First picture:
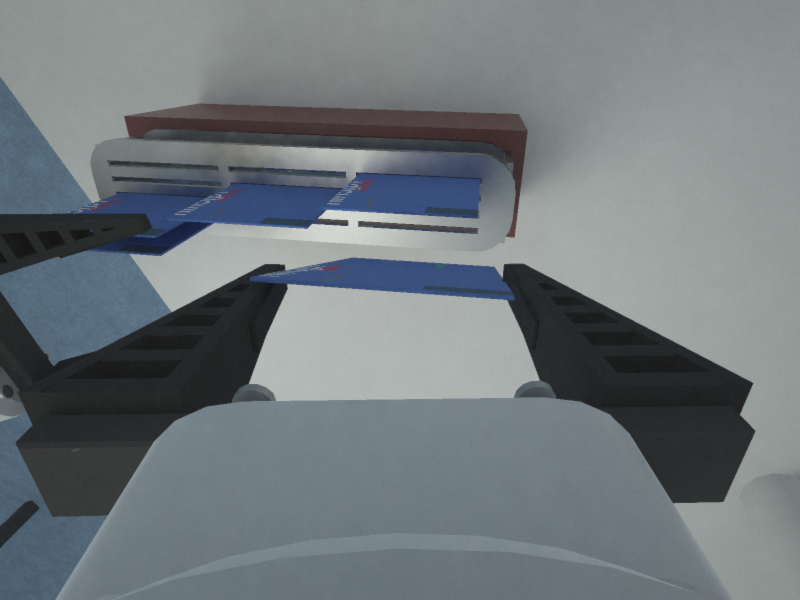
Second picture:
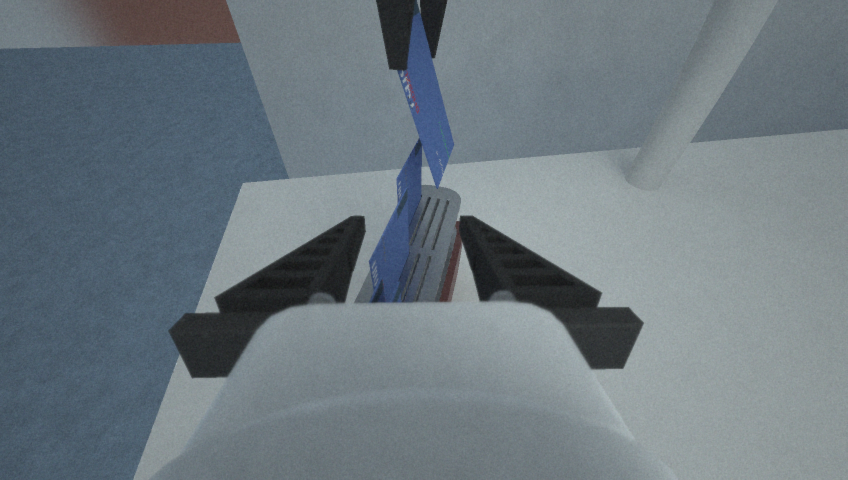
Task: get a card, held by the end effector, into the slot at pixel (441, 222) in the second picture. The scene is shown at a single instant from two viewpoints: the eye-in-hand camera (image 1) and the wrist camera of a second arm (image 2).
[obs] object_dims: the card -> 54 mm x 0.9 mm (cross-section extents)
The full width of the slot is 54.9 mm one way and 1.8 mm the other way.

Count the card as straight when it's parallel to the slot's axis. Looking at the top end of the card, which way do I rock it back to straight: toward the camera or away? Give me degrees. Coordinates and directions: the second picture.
Toward the camera, 3.2°
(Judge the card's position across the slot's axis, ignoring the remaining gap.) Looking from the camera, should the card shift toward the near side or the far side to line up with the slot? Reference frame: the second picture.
Near side
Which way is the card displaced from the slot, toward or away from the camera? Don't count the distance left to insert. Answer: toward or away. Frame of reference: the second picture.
away
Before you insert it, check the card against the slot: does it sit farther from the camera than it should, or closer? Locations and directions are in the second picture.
Farther
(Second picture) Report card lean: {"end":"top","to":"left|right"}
{"end":"top","to":"left"}
